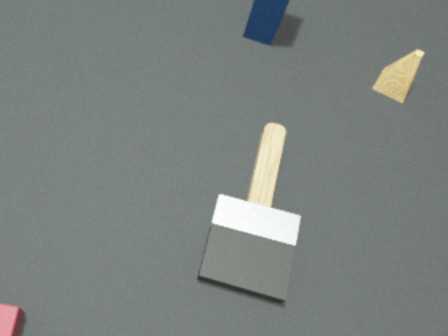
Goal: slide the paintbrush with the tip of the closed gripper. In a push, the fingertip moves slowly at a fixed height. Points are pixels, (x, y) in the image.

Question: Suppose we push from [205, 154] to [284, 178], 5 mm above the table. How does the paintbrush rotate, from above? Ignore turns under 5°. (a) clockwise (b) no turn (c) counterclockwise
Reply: a
